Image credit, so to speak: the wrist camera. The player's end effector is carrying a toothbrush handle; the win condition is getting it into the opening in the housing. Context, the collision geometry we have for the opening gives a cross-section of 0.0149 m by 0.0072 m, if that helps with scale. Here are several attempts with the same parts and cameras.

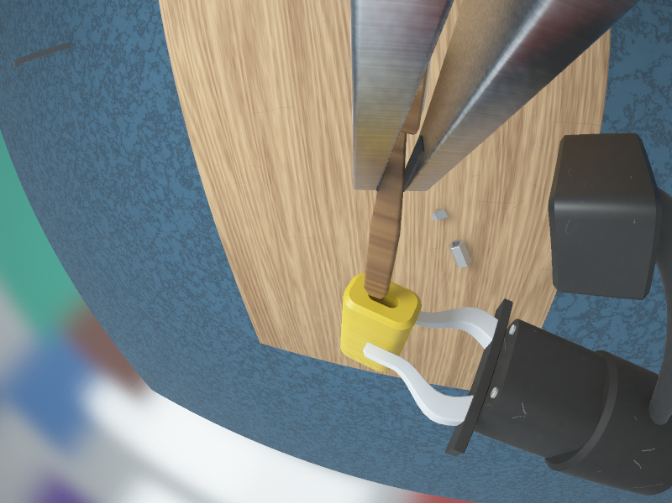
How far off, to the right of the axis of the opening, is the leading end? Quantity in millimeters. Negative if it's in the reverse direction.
-4
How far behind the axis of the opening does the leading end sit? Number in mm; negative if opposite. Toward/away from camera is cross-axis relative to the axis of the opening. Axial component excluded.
-1
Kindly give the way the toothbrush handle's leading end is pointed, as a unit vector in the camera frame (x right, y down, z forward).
[0.00, 0.68, 0.74]

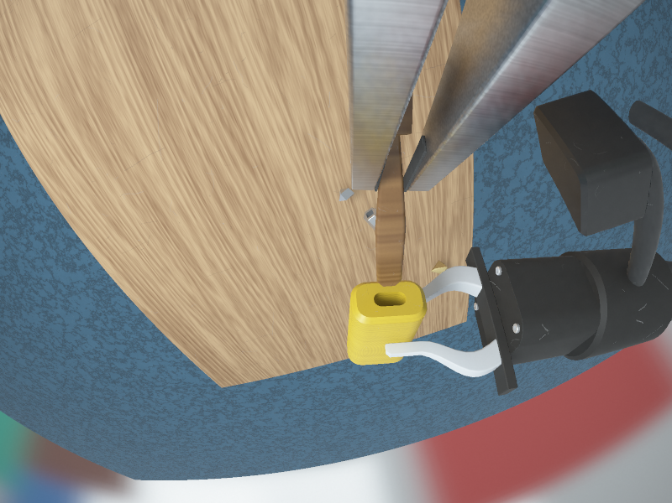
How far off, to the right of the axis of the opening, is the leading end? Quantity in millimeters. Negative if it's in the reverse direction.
-2
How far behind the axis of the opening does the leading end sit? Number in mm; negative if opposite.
+4
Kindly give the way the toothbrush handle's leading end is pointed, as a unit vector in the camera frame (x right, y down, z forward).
[0.11, 0.60, 0.79]

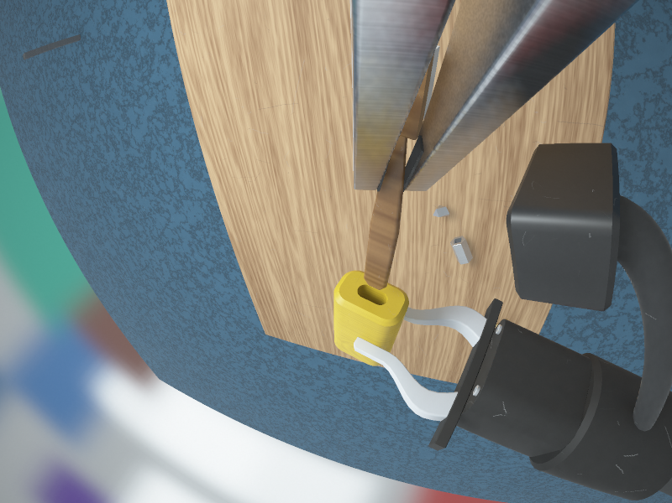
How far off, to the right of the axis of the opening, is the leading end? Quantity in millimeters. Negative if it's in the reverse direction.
0
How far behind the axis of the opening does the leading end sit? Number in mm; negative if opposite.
0
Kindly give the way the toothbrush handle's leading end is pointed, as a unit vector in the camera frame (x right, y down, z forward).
[0.00, 0.61, 0.79]

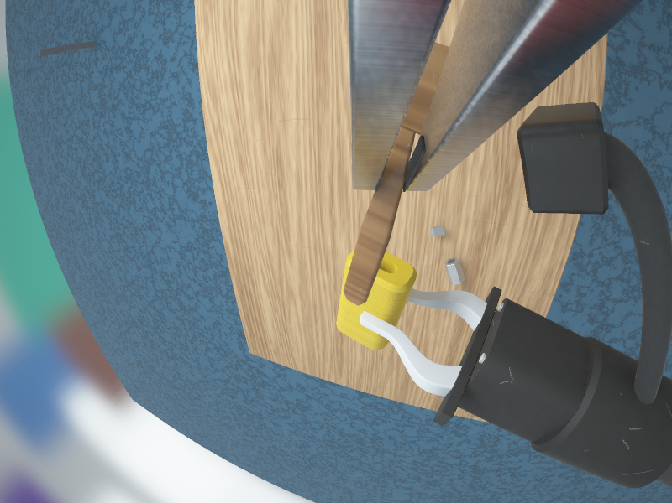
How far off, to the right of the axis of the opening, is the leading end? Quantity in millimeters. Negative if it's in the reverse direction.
-9
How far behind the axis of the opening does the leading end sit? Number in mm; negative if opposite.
-28
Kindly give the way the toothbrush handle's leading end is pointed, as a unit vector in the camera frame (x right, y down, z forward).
[-0.17, 0.71, 0.68]

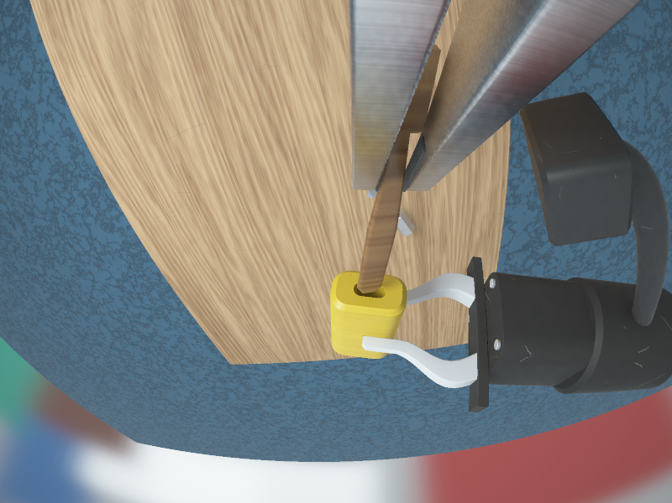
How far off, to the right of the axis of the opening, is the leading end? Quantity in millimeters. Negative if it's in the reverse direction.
-1
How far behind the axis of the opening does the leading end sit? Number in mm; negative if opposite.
-2
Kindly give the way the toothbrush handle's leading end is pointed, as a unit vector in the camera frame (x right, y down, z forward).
[-0.05, 0.64, 0.76]

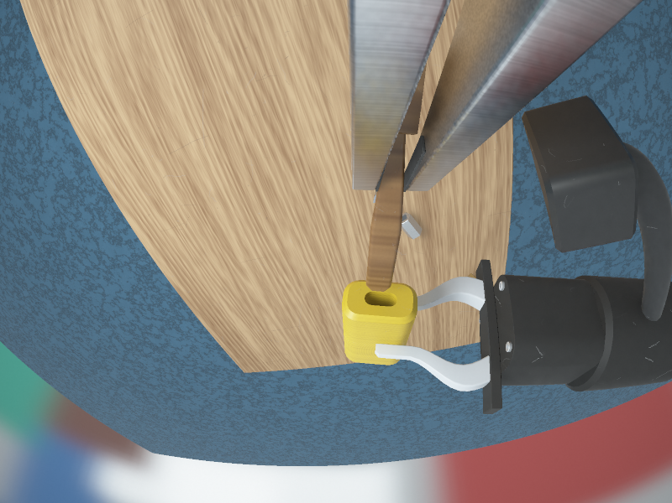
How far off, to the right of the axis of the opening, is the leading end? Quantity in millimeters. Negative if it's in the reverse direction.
-2
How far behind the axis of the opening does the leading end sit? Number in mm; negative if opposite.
+1
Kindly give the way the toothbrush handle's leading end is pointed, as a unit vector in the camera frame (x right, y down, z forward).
[0.02, 0.64, 0.77]

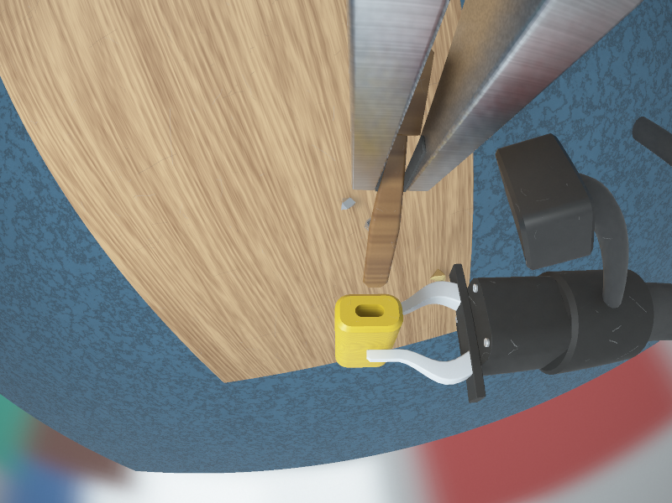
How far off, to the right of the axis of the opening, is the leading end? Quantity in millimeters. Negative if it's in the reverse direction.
0
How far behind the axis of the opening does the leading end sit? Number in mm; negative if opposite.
0
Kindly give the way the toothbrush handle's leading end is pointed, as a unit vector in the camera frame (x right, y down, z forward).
[0.00, 0.61, 0.79]

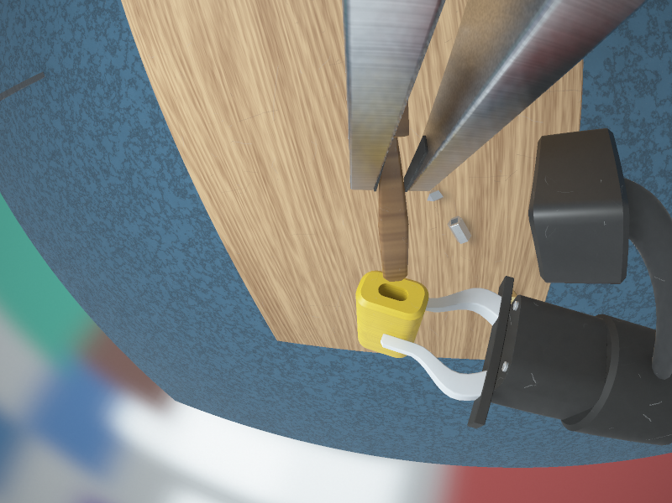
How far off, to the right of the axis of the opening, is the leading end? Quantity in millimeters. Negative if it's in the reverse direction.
0
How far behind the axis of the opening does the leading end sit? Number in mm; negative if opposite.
0
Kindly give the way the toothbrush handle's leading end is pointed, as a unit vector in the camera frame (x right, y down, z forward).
[0.16, 0.56, 0.81]
